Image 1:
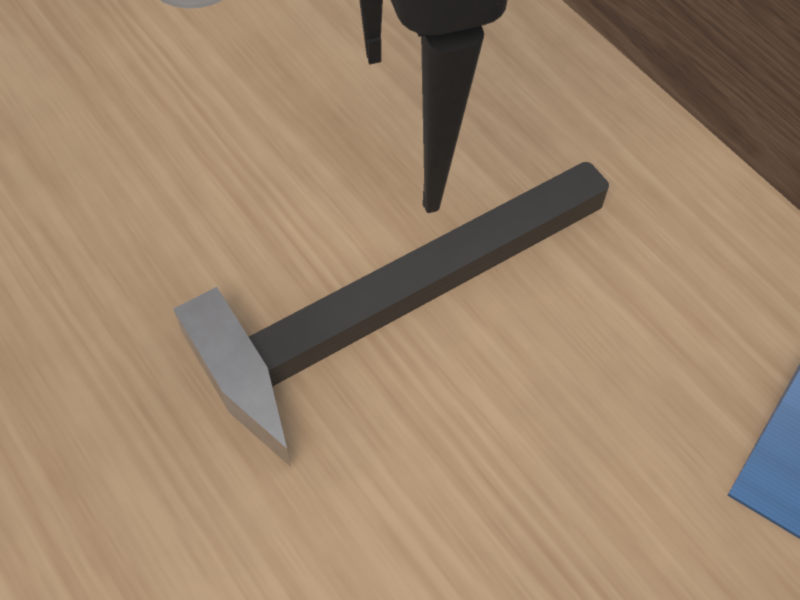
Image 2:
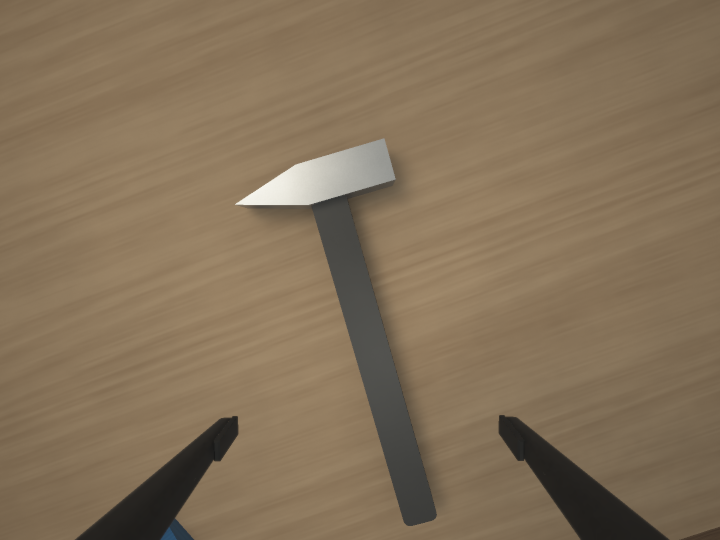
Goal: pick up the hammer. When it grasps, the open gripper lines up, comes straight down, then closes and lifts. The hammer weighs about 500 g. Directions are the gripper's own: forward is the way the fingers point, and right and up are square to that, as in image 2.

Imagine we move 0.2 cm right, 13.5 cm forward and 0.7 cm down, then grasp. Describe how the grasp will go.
It swings in the fingers, since they grip too far from its center of mass.
